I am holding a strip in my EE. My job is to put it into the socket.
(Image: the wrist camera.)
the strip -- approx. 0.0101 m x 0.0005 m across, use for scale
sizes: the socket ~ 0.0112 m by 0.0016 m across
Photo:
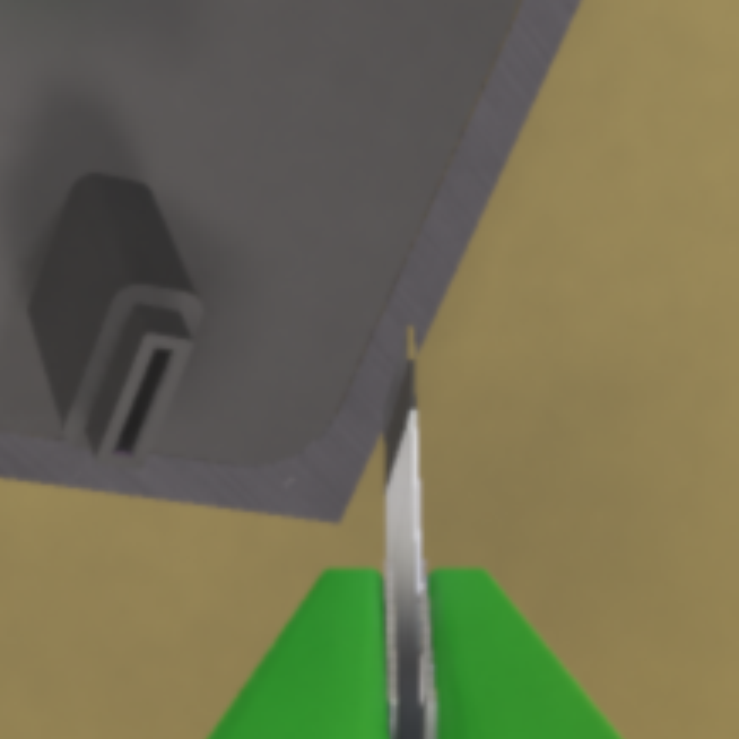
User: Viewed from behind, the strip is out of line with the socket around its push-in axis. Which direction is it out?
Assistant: Counterclockwise

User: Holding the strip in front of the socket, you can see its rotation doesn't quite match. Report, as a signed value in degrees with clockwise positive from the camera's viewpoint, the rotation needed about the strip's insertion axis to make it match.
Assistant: +12 degrees

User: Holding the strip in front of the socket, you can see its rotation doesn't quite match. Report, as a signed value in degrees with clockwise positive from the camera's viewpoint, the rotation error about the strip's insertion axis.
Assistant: -12 degrees

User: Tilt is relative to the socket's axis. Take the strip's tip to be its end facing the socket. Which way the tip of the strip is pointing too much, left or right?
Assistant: It points too much to the right.

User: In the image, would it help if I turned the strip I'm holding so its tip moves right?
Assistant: No

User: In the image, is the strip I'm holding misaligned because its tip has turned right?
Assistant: Yes

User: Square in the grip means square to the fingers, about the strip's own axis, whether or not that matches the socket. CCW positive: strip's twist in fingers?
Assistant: -12°

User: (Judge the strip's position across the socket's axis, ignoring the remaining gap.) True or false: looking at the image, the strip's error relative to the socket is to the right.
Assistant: True

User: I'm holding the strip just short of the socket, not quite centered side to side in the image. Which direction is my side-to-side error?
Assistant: Rightward.

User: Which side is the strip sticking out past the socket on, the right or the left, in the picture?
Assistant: right

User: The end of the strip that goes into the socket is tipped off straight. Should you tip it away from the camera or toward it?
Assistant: away

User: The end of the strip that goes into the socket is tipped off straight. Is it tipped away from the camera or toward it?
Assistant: toward

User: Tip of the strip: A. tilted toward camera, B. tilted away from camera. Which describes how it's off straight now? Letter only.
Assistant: A
